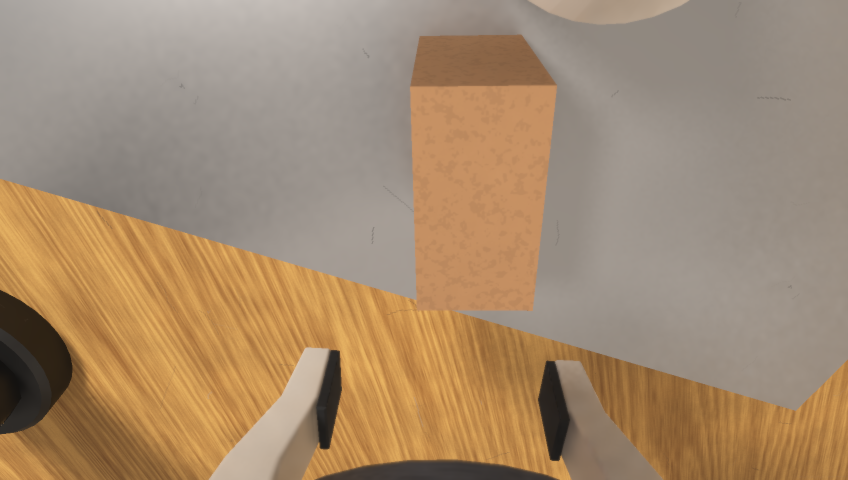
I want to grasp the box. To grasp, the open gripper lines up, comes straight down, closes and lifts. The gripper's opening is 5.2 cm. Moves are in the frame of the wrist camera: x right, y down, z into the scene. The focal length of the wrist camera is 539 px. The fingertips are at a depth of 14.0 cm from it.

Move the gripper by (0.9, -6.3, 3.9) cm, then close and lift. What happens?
It's held firmly, and lifts cleanly.
